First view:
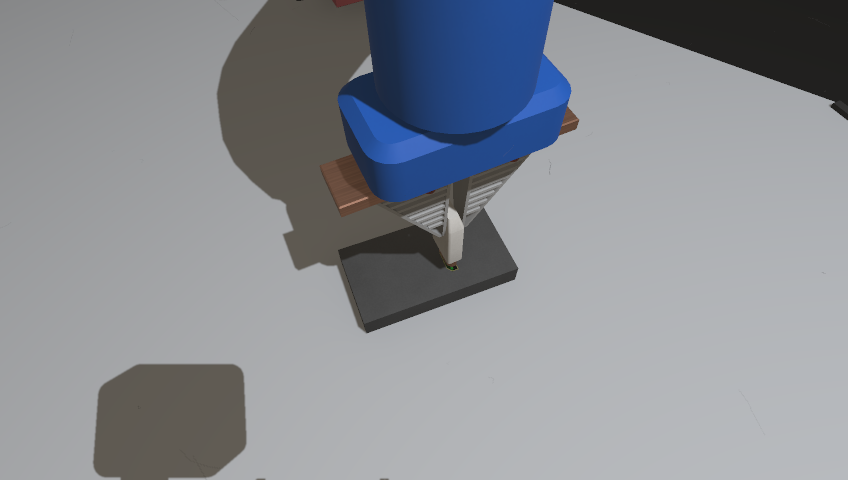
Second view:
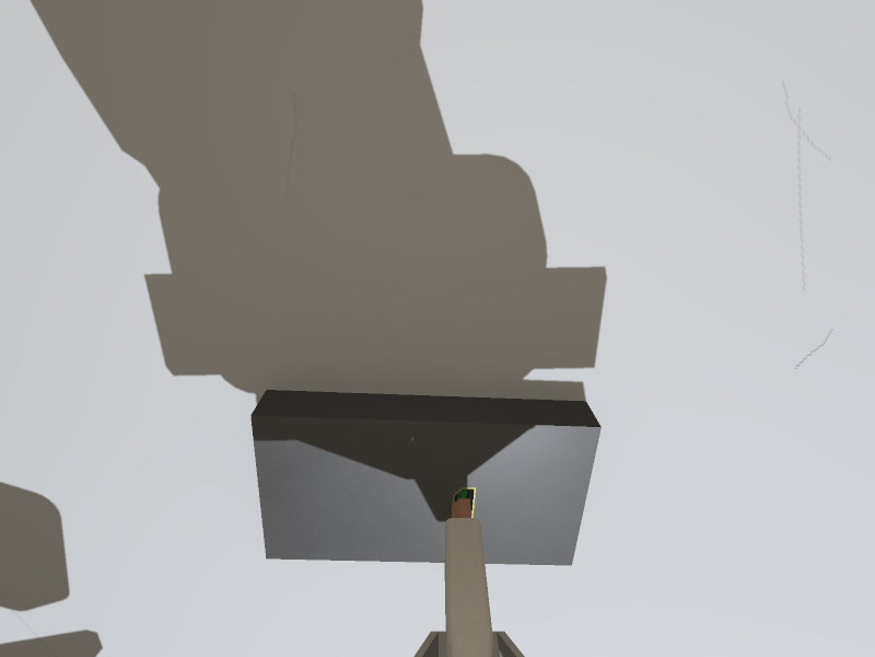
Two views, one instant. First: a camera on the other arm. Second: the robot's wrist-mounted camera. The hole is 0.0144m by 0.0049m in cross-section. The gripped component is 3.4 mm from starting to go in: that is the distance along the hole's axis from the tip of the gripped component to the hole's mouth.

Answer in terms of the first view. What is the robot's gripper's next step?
Twist the gripped component 3° clockwise, as seen from its tail end. Shift the gripped component 0.8 mm to the right. Then push it straight in.
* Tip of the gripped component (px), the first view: [446, 256]
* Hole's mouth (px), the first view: [448, 259]
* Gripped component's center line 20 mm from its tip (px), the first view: [447, 235]
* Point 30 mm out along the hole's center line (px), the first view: [450, 227]
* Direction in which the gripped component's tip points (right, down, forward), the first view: [0.02, 0.53, 0.85]
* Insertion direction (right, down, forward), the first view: [0.00, 0.54, 0.84]
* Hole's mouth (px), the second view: [462, 510]
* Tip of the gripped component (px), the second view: [460, 519]
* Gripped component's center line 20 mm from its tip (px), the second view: [464, 587]
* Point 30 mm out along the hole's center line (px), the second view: [472, 615]
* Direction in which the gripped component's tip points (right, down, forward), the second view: [0.00, -0.38, 0.92]
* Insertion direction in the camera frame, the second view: [-0.02, -0.38, 0.92]
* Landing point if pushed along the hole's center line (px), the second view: [459, 510]
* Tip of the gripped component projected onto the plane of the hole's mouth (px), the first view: [446, 259]
